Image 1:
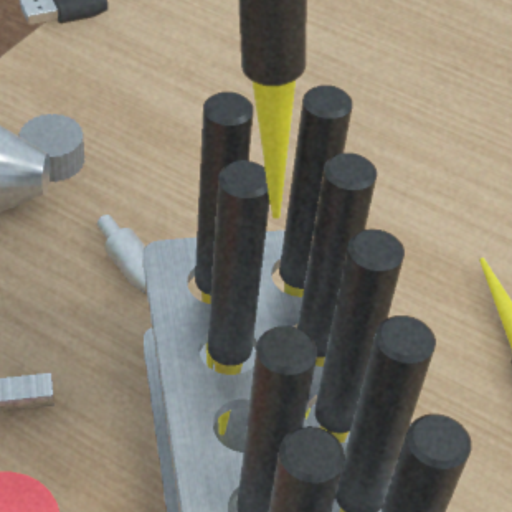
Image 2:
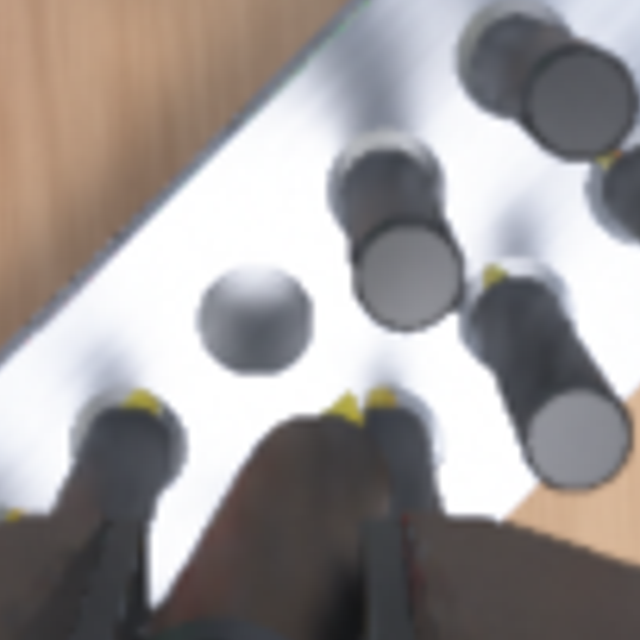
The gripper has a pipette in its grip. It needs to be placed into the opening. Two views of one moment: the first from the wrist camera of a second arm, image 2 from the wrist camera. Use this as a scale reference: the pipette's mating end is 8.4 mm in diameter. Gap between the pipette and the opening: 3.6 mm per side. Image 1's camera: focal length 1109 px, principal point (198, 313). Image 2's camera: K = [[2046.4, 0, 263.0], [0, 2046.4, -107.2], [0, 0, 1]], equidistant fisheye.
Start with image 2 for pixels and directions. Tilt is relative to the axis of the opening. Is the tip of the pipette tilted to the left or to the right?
The tip is tilted to the right.

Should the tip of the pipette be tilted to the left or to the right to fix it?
The tip should be tilted to the left.

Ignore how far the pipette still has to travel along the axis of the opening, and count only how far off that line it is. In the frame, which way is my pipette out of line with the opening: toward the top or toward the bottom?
top

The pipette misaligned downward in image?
No

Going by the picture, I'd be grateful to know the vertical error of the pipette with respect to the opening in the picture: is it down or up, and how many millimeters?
Up, 4.6 mm

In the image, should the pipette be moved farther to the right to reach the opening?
No

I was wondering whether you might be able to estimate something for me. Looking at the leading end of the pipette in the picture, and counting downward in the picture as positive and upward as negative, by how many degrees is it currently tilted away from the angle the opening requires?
+4°
